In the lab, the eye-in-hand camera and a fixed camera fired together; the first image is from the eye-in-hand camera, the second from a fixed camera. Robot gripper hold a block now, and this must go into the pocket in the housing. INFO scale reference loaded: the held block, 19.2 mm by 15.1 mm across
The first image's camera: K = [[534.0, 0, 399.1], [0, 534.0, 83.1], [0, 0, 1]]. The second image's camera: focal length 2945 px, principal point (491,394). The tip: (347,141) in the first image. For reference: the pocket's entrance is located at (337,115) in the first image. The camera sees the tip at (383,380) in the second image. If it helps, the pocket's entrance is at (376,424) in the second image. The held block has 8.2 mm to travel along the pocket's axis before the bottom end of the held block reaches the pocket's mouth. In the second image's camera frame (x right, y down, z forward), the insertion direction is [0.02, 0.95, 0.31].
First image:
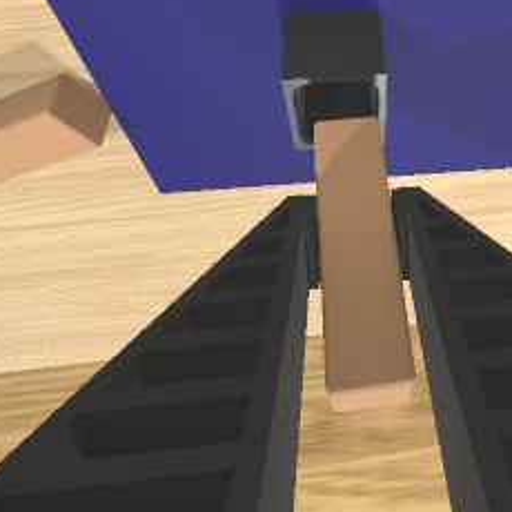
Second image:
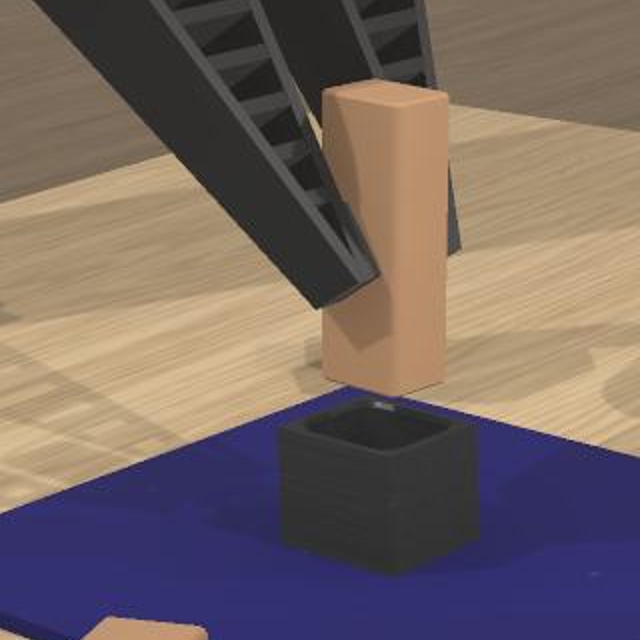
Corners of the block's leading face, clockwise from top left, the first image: (315,121), (376,116), (376,158), (321,164)
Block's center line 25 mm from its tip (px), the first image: (356,238)
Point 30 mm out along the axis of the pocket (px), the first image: (341,224)
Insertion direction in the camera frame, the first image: [-0.11, -0.75, 0.66]
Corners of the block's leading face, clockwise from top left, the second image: (322,378), (372,363), (444,382), (394,398)
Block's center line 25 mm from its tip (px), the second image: (384,250)
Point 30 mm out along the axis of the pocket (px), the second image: (371,270)
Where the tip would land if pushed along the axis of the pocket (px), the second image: (384,421)
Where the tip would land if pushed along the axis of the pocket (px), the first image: (346,114)
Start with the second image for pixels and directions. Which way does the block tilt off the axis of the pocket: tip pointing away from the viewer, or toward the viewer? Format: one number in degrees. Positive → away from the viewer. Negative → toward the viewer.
-1
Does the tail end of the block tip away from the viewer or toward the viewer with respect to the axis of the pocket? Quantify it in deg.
1° away
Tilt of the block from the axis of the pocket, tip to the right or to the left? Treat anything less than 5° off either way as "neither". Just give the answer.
neither
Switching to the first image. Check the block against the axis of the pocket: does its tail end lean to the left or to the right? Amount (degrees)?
2° right
